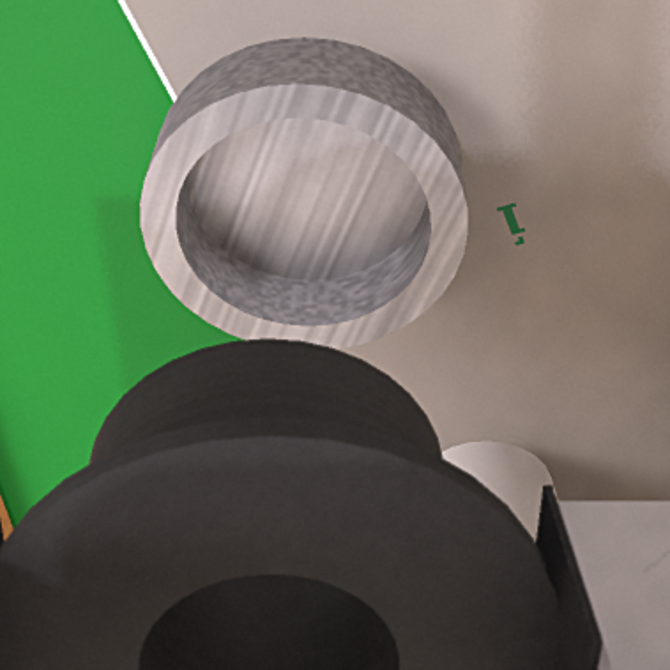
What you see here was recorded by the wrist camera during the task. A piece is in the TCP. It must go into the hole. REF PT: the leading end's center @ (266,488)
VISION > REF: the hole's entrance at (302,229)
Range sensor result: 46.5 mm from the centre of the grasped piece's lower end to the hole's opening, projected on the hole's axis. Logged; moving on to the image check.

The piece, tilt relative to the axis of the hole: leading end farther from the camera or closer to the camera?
farther
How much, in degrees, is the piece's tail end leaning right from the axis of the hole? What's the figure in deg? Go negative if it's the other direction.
5
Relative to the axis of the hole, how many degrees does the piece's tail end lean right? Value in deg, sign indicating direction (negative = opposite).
5
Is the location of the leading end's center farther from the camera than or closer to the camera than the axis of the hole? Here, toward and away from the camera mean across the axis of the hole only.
closer
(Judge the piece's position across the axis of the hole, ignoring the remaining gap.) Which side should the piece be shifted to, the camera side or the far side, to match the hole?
The far side, 4.5 mm.
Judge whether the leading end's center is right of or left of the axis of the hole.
left
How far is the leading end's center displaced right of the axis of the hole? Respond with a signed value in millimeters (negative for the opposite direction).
-0.9
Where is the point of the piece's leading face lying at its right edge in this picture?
(442,497)
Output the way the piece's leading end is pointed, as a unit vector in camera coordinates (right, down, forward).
[-0.02, -0.46, 0.89]
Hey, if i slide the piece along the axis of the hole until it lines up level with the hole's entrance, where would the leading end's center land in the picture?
(298,199)
